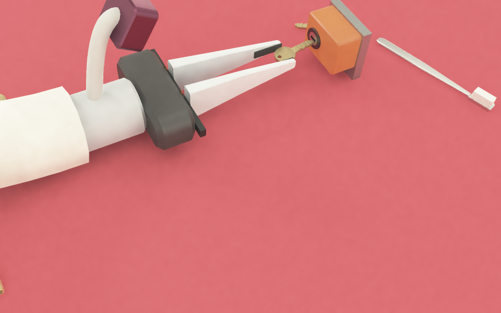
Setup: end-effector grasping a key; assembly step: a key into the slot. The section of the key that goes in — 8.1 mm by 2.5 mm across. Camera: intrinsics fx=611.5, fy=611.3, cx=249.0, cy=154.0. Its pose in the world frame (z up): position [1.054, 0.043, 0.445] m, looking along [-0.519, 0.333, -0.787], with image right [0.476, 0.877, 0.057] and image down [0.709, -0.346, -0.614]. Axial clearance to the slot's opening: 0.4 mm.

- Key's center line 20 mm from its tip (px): (296,50)
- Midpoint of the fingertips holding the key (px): (287,53)

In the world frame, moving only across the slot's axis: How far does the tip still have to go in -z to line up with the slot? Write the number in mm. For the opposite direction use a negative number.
-4

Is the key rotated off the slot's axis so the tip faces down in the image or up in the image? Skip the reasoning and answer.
Up

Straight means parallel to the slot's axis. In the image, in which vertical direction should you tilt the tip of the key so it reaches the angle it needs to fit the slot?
Down
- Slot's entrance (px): (313,38)

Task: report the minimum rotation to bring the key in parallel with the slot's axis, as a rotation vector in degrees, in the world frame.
[-6, 0, -4]
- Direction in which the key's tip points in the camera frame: [0.85, -0.45, 0.28]

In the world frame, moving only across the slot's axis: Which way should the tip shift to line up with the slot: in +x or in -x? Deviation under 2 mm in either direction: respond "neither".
neither

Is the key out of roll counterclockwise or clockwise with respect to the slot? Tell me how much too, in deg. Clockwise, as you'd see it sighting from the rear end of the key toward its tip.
Hard to tell from this view: probably between 44° clockwise and 14° counterclockwise. A closer look or another angle would help.

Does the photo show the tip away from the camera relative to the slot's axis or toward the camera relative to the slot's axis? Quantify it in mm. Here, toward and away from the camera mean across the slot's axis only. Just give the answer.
Away, 3 mm

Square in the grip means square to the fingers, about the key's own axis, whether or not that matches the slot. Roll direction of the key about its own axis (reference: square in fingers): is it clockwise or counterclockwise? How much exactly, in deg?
Can't tell exactly from this view: probably between 51° clockwise and 7° counterclockwise. I'd look again from closer, or from another side.
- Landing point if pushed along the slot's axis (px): (312,41)

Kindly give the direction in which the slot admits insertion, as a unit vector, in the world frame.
[0.00, 1.00, 0.00]
